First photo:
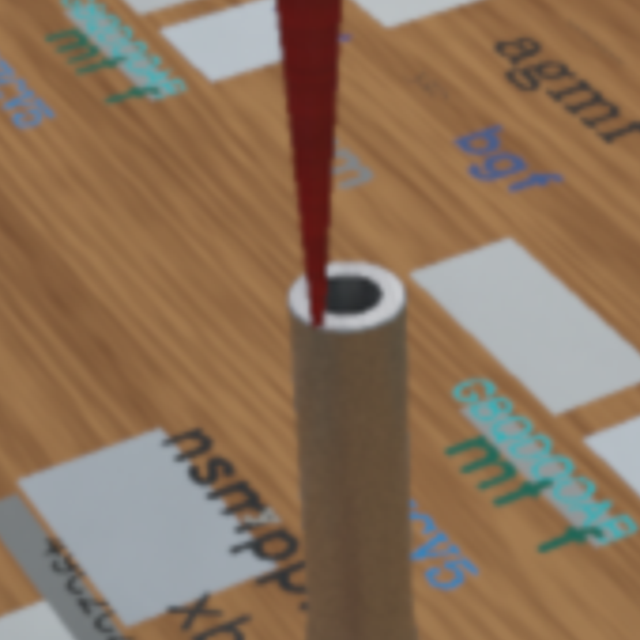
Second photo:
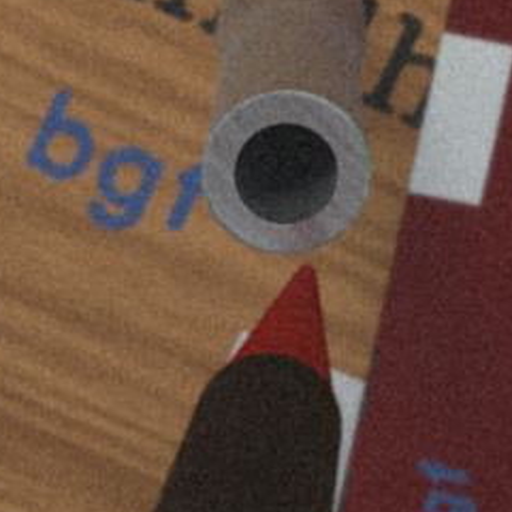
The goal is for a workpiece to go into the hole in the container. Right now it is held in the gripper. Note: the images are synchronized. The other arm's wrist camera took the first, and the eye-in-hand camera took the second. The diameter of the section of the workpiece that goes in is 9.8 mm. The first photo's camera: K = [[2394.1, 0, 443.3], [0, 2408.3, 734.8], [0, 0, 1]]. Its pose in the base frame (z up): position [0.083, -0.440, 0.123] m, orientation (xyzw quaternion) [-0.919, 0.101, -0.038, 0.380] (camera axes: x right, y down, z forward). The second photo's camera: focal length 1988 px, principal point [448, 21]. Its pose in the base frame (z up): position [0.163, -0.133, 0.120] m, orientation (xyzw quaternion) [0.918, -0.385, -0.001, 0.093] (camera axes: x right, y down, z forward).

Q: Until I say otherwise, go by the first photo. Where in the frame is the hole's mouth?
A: [346, 294]
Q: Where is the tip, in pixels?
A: [317, 324]
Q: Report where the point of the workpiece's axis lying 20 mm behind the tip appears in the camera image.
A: [313, 187]
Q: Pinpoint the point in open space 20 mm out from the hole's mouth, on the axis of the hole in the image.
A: [341, 169]
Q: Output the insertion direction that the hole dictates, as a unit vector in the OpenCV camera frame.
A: [0.01, 0.71, 0.71]
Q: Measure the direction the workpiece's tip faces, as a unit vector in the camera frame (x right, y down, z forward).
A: [-0.01, 0.78, 0.63]
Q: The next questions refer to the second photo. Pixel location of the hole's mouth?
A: [286, 173]
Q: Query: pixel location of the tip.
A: [306, 273]
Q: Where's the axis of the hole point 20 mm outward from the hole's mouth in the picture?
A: [284, 229]
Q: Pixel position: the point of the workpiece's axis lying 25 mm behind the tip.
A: [292, 330]
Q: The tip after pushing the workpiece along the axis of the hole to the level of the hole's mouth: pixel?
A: [306, 268]
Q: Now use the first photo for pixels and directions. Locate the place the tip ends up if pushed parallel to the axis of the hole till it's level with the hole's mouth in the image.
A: [318, 334]
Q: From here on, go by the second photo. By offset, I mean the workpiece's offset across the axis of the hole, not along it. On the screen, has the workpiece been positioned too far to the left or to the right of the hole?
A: It has been positioned too far to the right.
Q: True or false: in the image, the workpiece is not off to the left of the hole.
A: True
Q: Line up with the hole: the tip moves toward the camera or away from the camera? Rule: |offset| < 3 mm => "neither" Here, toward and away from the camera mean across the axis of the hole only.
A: toward
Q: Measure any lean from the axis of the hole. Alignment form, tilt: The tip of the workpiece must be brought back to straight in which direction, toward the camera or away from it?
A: The tip must be brought back 6° toward the camera.
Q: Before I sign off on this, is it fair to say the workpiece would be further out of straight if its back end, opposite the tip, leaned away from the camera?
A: No
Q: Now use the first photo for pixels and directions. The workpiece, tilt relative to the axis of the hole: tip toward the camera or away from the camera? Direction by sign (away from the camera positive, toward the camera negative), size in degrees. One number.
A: -6
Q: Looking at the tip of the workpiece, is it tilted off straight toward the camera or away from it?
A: Toward
